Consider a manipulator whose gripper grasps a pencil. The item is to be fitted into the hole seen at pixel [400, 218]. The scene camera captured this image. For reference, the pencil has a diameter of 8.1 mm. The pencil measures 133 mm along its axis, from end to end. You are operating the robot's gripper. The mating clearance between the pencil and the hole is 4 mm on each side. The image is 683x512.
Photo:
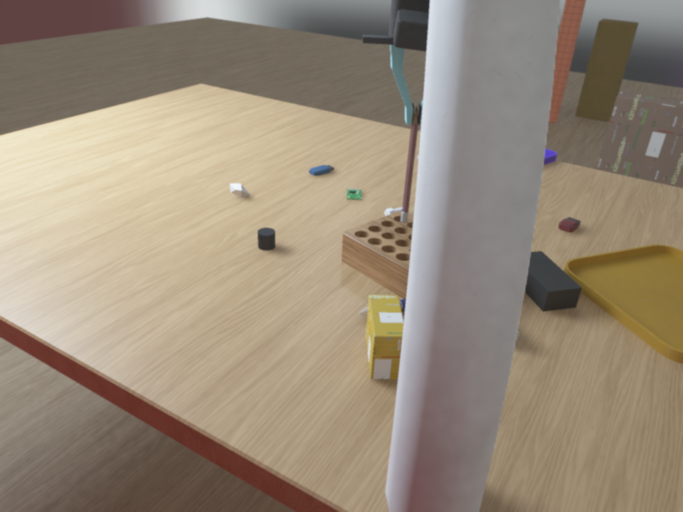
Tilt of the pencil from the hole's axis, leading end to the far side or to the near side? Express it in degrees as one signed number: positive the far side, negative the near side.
0.0
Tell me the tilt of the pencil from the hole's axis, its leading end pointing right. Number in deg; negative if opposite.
0.0
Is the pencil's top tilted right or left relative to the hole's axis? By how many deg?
0.0 deg
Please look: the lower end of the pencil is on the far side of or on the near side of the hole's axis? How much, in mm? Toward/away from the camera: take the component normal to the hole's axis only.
Unclear from this view: somewhere between 15.0 mm to the near side and 4.0 mm to the near side. I'd look again from closer, or from another side.
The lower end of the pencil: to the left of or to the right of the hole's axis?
Right
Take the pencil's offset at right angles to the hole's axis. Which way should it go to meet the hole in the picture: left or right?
Left
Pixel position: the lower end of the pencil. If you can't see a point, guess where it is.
[404, 221]
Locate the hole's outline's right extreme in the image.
[407, 219]
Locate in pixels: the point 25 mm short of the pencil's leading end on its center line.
[406, 201]
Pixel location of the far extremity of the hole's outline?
[400, 215]
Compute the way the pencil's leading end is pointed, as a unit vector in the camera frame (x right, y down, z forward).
[-0.05, 0.87, 0.50]
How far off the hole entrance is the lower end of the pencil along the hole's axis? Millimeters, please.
0.2 mm
